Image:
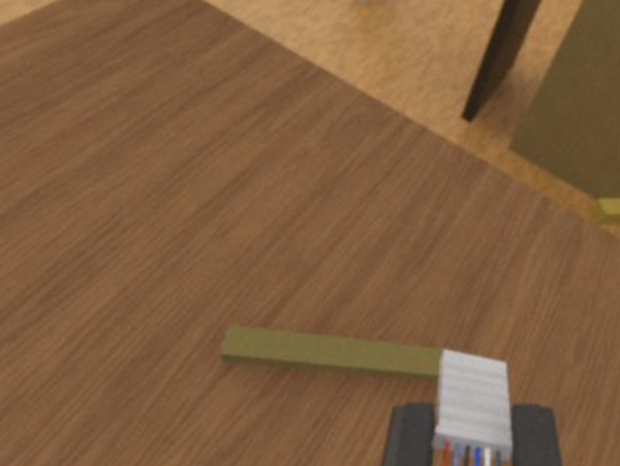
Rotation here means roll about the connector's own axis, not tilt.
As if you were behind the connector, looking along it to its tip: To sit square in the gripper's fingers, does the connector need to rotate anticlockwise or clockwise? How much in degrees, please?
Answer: Anticlockwise, 15 degrees
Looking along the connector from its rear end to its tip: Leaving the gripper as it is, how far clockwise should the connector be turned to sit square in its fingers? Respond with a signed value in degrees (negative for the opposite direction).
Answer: -15
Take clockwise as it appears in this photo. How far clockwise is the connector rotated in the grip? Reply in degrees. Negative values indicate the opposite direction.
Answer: 15
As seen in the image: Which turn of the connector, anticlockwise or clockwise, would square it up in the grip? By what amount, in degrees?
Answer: Anticlockwise, 15 degrees
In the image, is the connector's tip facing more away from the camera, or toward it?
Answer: Away
